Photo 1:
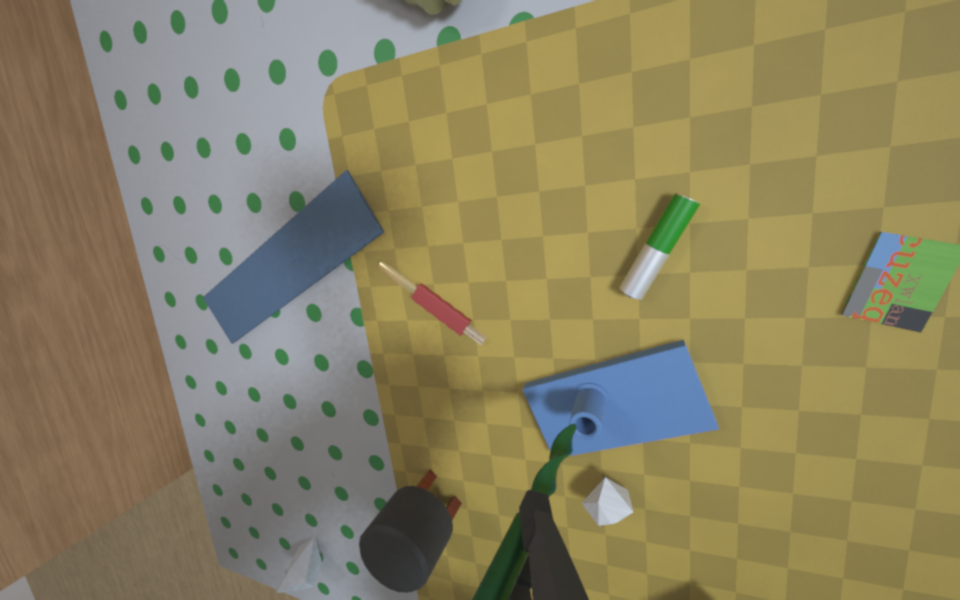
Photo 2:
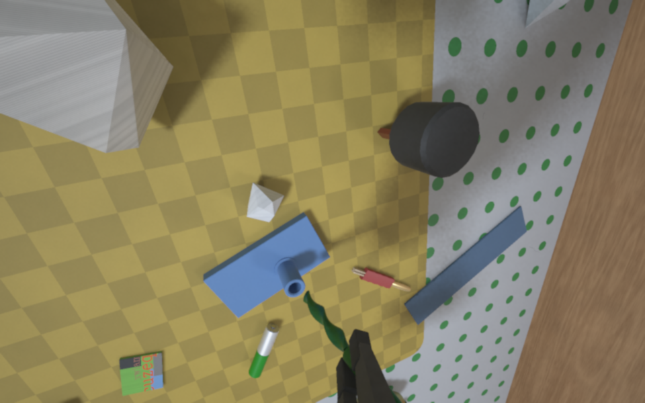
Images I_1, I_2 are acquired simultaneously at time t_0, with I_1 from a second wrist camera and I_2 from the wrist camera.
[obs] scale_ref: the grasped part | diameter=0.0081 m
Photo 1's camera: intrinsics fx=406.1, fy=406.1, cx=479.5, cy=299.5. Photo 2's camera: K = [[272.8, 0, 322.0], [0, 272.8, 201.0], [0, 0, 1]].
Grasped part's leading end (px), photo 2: (306, 296)
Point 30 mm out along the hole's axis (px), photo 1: (574, 472)
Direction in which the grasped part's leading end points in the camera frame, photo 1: [0.46, -0.32, 0.83]
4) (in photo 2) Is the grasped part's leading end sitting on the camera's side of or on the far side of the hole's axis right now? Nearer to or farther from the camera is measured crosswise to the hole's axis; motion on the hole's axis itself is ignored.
Far side
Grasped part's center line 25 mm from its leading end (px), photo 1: (551, 471)
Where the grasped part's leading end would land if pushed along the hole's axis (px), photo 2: (303, 289)
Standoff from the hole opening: 7.2 mm
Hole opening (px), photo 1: (585, 426)
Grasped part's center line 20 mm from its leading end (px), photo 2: (321, 315)
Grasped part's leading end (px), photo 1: (570, 430)
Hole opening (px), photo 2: (295, 288)
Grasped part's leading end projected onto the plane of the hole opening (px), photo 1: (573, 421)
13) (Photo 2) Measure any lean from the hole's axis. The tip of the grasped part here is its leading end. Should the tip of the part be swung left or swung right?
It should be swung right.
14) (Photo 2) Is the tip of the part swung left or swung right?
It's swung left.
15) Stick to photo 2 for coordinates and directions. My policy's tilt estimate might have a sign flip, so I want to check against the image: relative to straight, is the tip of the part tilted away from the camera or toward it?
The tip is tilted away from the camera.
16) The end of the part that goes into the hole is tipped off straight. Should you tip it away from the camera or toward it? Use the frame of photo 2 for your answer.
toward
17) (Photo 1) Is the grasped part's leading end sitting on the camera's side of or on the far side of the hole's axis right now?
Camera's side
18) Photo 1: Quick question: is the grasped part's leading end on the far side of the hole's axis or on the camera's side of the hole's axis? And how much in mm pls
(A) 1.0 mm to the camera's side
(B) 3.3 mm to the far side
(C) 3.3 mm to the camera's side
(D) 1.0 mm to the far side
A
